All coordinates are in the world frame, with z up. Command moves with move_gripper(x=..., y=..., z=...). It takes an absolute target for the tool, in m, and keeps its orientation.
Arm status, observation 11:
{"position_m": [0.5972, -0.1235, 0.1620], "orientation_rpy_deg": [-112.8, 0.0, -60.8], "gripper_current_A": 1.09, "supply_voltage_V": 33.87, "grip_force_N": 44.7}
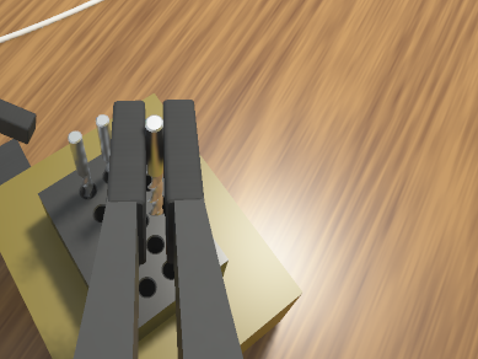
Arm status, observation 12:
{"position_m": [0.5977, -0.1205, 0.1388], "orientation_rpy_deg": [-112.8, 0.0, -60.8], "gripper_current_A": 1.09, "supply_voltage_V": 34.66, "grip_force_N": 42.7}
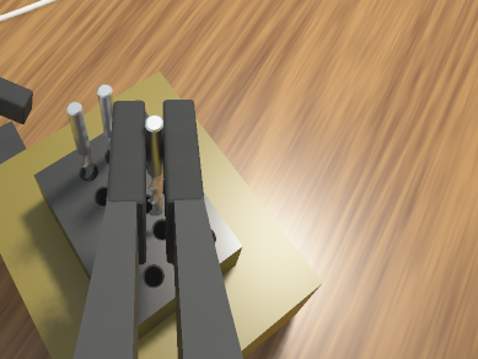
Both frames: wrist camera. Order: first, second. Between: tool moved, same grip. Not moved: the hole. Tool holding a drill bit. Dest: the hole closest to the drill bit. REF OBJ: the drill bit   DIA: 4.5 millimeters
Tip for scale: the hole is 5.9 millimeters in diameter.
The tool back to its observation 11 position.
move_gripper(x=0.5972, y=-0.1235, z=0.1620)
